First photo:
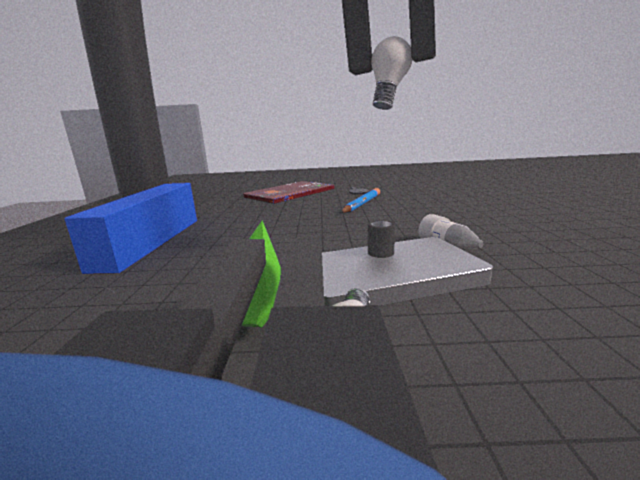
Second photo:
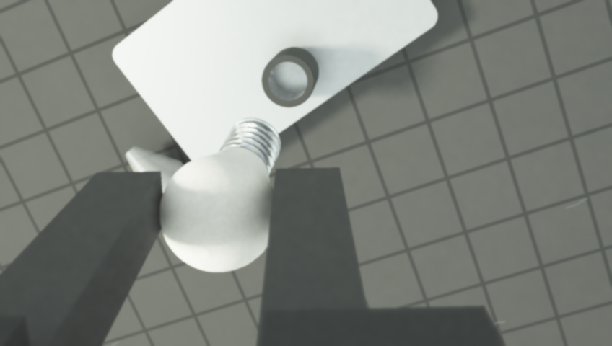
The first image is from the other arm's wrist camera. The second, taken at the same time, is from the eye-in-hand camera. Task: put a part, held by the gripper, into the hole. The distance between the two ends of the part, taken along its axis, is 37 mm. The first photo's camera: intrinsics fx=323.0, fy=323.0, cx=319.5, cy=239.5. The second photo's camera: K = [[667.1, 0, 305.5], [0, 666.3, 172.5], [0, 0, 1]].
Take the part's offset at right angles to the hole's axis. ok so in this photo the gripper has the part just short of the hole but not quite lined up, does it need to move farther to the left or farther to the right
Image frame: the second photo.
farther to the left
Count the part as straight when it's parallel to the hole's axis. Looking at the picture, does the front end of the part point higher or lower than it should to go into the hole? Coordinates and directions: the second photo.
higher
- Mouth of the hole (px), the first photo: [381, 223]
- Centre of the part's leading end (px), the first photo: [382, 106]
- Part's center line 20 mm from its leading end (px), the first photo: [389, 70]
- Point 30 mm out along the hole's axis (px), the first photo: [382, 176]
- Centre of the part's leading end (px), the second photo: [256, 139]
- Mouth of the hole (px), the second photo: [287, 81]
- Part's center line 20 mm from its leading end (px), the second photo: [228, 194]
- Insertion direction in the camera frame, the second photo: [0.09, -0.30, 0.95]
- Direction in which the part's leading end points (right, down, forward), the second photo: [0.21, -0.59, 0.78]
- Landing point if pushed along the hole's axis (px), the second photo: [290, 85]
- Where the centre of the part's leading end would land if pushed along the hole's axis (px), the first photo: [380, 223]
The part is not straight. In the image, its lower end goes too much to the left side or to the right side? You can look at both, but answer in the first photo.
left
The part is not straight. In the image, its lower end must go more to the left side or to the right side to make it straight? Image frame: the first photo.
right
